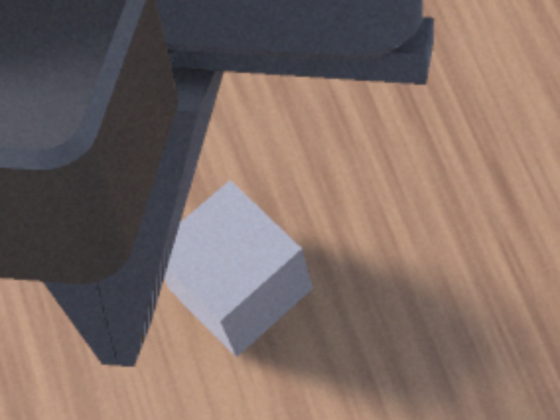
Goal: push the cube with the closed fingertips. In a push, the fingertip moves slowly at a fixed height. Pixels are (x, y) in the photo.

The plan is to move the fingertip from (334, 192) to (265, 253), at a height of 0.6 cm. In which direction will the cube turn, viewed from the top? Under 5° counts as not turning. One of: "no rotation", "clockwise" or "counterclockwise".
no rotation
